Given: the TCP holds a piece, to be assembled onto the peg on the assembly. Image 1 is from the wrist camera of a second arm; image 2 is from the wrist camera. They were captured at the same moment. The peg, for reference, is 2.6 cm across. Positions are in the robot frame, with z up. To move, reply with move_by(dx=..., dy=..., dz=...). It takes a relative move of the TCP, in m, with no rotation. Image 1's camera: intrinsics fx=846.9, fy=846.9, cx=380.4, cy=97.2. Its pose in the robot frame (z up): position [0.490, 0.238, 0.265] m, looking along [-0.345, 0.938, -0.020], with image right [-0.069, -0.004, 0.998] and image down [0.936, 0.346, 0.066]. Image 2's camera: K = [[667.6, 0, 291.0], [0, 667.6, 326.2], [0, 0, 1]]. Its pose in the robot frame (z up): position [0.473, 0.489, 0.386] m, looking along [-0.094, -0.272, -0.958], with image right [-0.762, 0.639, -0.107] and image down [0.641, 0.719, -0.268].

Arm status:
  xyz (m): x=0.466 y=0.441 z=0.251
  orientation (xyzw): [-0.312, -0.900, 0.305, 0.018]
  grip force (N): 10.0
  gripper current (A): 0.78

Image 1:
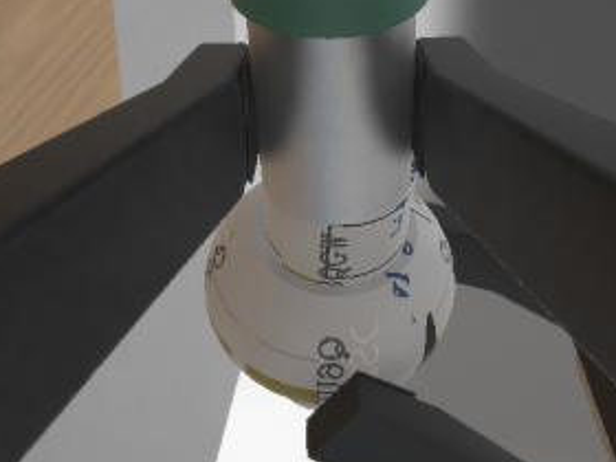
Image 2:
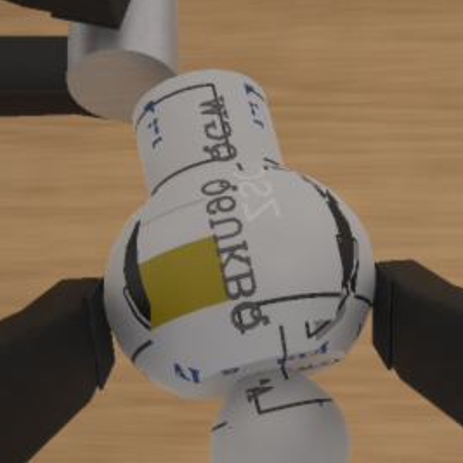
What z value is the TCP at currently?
0.251 m

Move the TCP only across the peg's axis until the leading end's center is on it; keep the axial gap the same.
move_by(dx=0.014, dy=-0.010, dz=0.001)
